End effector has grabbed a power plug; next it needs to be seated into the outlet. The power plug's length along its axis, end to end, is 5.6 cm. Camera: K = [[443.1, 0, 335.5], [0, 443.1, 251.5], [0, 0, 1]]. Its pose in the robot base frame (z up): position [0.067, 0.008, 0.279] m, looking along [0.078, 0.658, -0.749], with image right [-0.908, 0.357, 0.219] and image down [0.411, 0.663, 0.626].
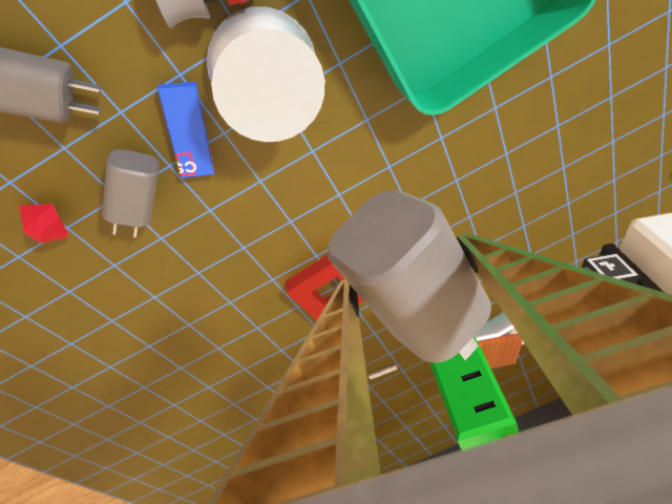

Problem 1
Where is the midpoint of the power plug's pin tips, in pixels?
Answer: (456, 342)

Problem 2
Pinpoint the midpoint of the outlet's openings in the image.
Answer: (477, 390)

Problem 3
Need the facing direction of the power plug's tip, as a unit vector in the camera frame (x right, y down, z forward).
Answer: [0.51, 0.62, 0.60]

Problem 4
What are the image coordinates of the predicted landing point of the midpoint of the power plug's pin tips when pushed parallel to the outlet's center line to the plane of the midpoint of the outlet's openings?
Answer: (470, 384)

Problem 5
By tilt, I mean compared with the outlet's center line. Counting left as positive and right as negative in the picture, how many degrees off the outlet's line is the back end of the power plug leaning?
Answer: 9°

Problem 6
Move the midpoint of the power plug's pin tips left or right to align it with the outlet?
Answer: Right

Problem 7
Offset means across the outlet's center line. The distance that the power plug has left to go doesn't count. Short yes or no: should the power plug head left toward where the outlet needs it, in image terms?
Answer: No

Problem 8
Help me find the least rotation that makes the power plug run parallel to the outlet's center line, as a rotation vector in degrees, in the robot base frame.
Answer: [-1, 0, -9]

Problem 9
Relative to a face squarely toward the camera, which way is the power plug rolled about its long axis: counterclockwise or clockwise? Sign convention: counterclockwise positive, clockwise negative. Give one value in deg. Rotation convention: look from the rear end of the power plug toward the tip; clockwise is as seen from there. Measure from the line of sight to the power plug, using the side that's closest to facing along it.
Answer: 17

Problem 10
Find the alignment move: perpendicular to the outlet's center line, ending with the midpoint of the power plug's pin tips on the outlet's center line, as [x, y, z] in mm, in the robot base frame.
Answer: [-1.2, -0.1, 3.2]

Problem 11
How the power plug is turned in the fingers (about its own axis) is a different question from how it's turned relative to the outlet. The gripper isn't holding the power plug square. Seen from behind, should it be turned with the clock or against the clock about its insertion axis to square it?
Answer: It should be turned with the clock.

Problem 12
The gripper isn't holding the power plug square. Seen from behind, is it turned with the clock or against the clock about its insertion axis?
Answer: It's turned against the clock.

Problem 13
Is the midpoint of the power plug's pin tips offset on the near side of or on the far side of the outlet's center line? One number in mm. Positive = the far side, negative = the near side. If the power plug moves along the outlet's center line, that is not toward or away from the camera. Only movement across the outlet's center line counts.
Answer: 3.0

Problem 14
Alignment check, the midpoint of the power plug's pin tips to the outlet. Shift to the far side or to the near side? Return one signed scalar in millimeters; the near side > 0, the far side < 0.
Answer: 3.0

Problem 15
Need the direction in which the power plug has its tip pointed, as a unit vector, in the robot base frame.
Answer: [-0.16, 0.99, 0.05]

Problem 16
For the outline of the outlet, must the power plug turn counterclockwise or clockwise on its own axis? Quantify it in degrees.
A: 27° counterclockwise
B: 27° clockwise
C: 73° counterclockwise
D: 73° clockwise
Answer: B

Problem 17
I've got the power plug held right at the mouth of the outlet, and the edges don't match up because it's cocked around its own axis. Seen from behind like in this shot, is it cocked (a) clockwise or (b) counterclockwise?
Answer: b

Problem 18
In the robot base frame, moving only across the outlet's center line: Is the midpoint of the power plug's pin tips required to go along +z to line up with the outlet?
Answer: Yes
